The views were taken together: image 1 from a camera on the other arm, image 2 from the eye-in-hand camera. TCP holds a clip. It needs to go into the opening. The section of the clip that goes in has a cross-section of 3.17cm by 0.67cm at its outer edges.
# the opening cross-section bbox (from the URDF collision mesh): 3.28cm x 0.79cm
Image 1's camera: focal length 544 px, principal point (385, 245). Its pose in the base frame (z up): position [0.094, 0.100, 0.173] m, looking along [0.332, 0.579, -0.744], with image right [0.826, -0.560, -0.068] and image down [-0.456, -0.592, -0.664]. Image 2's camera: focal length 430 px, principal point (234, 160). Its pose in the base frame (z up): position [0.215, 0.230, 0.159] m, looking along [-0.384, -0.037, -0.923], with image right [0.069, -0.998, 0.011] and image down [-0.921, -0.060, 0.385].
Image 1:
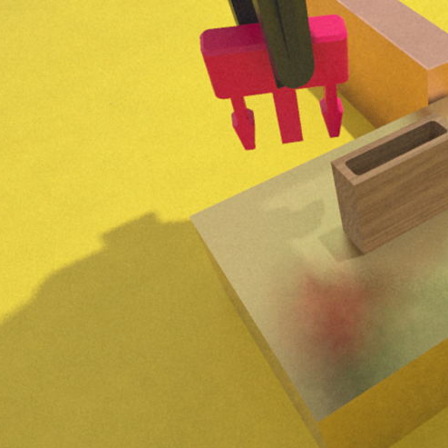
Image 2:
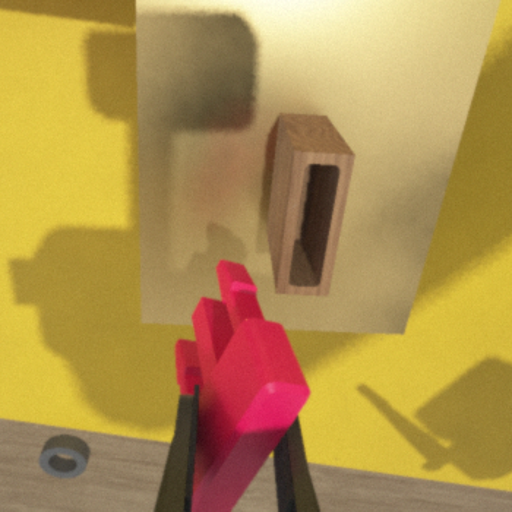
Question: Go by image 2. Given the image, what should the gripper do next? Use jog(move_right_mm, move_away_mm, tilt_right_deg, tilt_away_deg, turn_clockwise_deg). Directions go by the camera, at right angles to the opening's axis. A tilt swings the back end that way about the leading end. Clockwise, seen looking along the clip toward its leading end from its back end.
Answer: jog(26.7, -18.4, -12, -4, -22)
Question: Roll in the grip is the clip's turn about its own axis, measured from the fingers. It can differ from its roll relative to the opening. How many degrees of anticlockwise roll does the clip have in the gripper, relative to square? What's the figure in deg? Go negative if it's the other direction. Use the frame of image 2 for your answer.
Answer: -22
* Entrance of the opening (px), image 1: (397, 146)
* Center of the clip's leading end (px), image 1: (291, 135)
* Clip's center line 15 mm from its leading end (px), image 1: (285, 98)
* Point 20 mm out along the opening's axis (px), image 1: (393, 86)
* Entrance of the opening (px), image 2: (312, 229)
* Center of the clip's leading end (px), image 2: (208, 307)
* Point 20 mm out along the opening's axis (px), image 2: (332, 285)
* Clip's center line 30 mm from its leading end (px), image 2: (235, 423)
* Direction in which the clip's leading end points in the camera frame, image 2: [-0.22, -0.41, 0.88]
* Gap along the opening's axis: 1.6 mm
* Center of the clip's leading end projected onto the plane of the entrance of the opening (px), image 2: (208, 303)
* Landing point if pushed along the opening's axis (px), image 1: (292, 139)
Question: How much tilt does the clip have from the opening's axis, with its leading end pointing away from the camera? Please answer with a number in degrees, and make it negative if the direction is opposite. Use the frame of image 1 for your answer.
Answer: 12
